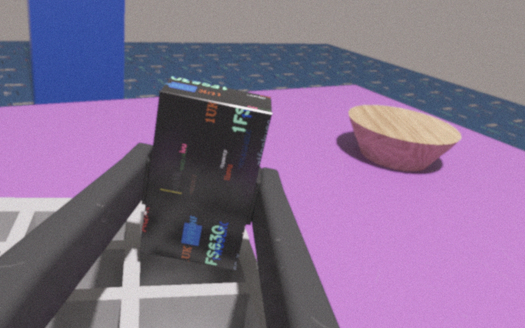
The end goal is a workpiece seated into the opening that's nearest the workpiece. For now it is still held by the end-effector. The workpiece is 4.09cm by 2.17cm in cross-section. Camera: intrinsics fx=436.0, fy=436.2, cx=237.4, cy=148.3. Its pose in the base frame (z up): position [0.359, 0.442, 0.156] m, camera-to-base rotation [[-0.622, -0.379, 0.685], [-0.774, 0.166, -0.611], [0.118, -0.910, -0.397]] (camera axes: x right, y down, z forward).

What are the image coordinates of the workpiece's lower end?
[191, 246]
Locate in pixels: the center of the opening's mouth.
[191, 264]
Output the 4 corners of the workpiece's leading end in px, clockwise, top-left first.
[151, 224], [238, 240], [235, 270], [139, 252]
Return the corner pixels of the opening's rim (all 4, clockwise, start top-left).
[140, 248], [235, 246], [246, 282], [139, 286]
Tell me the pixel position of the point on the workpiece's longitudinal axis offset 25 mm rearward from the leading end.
[200, 197]
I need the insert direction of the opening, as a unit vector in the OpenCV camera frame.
[-0.12, 0.91, 0.40]
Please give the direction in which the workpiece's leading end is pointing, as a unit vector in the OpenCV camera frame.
[-0.19, 0.90, 0.39]
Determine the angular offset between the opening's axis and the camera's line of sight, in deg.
51
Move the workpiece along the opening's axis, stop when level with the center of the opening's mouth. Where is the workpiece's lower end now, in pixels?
[190, 255]
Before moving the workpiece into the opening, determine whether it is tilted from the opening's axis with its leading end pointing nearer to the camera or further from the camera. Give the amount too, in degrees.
0°
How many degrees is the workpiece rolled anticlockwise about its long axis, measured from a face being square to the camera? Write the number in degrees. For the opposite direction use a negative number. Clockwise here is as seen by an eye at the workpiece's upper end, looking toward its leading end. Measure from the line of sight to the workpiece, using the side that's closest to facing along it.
-2
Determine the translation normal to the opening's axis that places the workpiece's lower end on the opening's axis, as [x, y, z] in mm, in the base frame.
[-5.8, 3.3, 0.0]
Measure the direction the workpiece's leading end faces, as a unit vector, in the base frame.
[0.04, 0.06, -1.00]
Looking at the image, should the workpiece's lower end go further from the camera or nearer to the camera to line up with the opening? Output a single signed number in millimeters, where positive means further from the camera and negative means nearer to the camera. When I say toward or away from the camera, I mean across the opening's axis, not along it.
-7
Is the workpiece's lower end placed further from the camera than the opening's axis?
yes
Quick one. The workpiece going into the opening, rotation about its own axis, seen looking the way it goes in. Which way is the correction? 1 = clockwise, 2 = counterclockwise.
2
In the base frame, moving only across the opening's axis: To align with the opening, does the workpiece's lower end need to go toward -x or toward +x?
-x
